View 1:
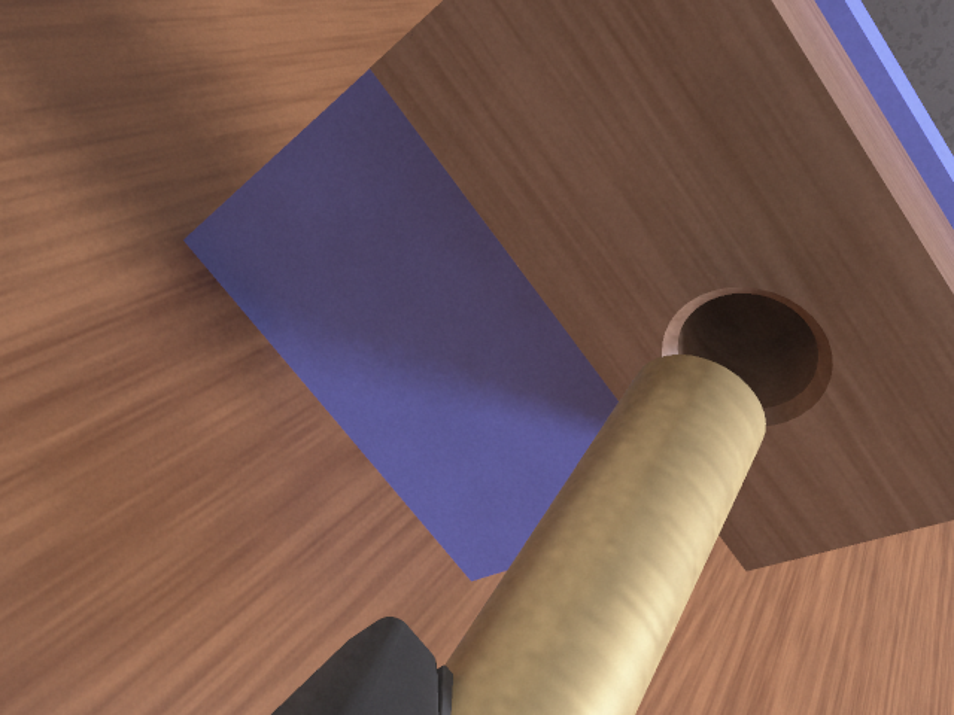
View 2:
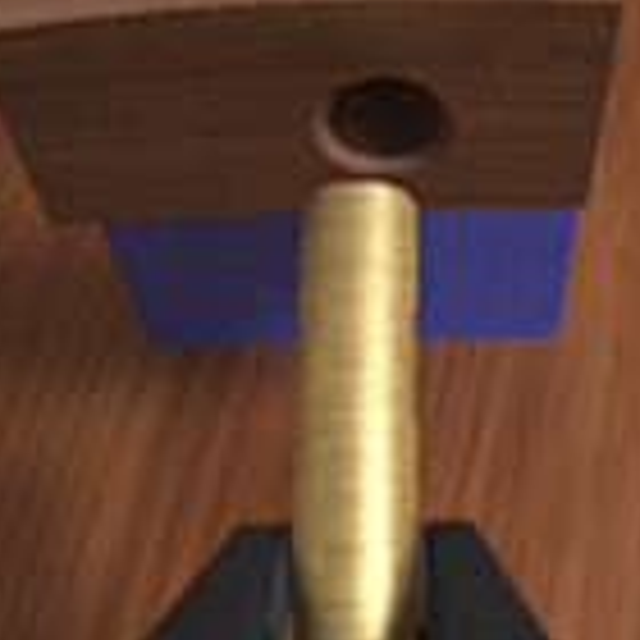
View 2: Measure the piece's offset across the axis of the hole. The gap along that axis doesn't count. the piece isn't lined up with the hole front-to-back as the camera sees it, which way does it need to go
forward, toward the camera
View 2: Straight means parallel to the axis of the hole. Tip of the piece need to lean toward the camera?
No
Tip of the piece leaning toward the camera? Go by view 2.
Yes
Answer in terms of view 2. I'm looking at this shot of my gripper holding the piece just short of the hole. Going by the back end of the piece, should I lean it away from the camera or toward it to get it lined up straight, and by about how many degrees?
Toward the camera, 11°
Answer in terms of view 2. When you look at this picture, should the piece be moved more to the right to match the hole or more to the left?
right
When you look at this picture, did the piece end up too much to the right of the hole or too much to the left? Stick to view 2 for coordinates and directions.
left
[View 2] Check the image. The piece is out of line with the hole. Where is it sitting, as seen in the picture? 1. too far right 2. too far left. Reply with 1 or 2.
2
